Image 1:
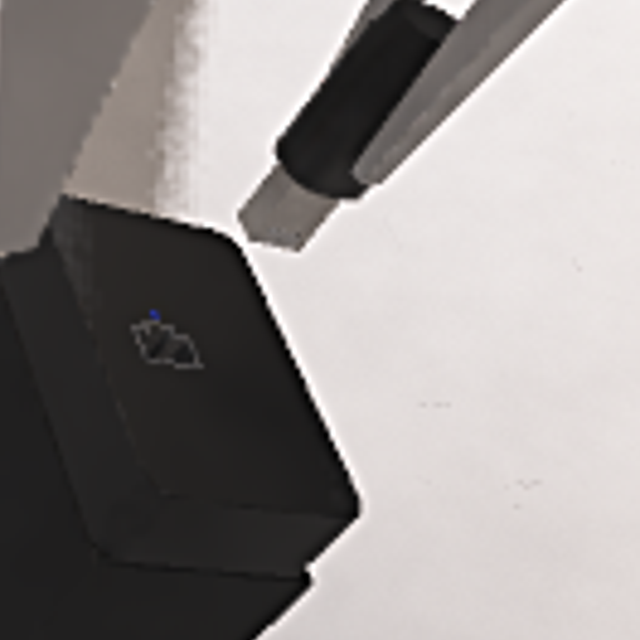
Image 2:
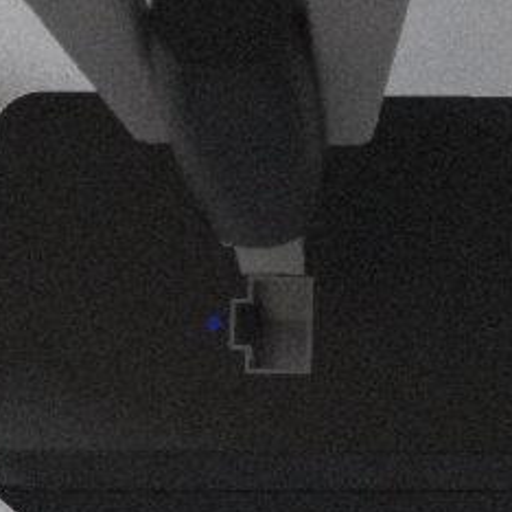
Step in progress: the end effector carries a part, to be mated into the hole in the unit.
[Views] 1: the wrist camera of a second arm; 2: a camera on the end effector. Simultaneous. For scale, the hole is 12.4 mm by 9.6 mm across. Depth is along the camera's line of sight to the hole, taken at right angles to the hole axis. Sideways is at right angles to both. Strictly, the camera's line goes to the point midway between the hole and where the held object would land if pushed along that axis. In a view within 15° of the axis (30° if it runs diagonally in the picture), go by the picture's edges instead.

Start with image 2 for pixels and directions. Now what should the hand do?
Move the part 2.0 mm left and 0.8 mm away from the camera. Then slide it straight in.
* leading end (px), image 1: [267, 234]
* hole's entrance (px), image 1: [167, 348]
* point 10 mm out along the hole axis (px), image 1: [195, 312]
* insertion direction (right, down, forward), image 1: [-0.47, 0.61, 0.64]
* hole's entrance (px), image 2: [279, 324]
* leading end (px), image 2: [274, 226]
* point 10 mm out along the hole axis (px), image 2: [272, 297]
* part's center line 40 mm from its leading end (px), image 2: [233, 34]
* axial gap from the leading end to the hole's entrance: 33.0 mm
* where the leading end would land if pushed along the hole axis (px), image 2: [295, 327]
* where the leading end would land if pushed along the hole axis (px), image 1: [169, 356]
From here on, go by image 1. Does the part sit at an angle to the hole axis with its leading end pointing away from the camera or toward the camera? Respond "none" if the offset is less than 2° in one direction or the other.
none
